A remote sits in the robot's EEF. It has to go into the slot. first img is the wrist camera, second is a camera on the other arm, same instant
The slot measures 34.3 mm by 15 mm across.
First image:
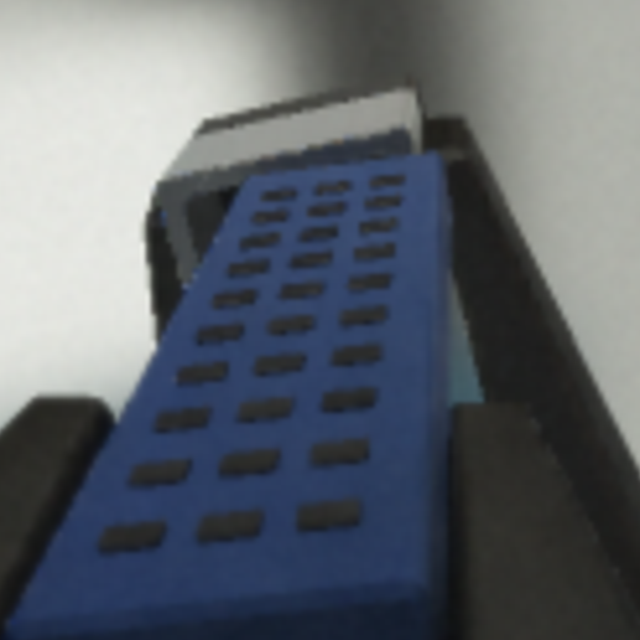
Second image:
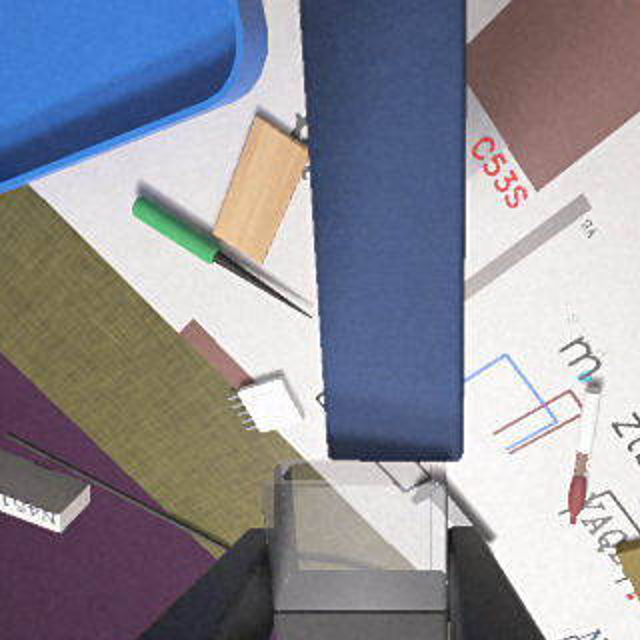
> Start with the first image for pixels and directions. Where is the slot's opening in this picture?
(296, 219)

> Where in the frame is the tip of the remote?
(347, 200)

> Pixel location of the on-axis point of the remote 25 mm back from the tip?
(335, 245)

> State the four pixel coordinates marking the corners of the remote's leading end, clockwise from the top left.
(249, 181), (437, 157), (445, 219), (260, 243)

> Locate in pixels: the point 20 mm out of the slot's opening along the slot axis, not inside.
(282, 255)

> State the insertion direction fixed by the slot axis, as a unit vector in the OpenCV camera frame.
[0.05, -0.31, 0.95]

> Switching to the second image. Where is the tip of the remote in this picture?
(396, 456)

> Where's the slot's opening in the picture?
(358, 470)

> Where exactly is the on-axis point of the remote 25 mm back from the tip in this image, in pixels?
(394, 348)

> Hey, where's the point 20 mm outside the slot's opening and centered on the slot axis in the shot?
(354, 385)

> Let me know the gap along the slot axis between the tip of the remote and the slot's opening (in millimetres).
2.8

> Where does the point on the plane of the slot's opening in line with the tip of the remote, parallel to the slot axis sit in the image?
(397, 467)

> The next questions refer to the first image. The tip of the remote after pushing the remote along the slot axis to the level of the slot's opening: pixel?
(348, 196)

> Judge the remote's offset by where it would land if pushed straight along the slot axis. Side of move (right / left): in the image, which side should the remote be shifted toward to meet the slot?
Left

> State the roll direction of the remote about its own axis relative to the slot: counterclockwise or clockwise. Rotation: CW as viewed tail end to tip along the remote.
clockwise

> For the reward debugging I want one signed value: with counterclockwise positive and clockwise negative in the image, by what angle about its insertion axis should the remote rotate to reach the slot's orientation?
5°

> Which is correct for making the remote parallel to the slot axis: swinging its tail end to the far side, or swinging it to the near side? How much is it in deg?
0°

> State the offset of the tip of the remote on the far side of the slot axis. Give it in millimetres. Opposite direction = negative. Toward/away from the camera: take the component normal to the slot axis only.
-6.3

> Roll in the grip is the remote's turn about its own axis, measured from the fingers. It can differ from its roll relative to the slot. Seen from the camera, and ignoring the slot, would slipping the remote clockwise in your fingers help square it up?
Yes

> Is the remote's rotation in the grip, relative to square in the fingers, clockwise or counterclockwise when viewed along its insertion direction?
Counterclockwise

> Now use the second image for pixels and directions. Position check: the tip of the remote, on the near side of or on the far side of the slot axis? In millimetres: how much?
1.1 mm to the far side
